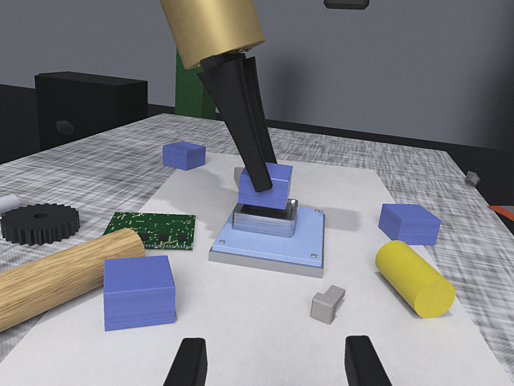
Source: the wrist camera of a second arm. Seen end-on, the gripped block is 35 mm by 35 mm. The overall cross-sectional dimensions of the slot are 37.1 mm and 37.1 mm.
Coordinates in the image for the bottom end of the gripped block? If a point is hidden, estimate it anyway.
x=264, y=197

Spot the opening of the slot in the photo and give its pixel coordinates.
x=267, y=205

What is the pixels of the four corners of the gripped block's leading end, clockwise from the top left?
x=247, y=187, x=288, y=192, x=284, y=209, x=238, y=203

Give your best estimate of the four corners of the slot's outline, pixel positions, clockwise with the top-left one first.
x=247, y=194, x=292, y=200, x=288, y=218, x=239, y=210

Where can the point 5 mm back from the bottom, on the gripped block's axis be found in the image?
x=265, y=191

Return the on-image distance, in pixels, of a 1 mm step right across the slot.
1.3

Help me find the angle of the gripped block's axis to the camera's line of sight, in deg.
67

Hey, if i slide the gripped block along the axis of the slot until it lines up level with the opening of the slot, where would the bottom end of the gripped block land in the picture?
x=263, y=207

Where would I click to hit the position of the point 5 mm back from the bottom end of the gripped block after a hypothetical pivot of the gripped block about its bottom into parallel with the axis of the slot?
x=265, y=191

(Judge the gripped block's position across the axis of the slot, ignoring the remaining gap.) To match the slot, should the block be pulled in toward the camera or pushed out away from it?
Pushed out

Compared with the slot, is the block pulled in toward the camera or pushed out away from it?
Pulled in

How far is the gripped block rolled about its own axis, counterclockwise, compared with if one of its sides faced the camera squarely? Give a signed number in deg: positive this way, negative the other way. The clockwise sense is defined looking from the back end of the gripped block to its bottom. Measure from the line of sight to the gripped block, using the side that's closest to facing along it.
-6

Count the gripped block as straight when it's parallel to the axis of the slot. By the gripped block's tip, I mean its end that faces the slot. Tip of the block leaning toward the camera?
No

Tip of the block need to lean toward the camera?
Yes
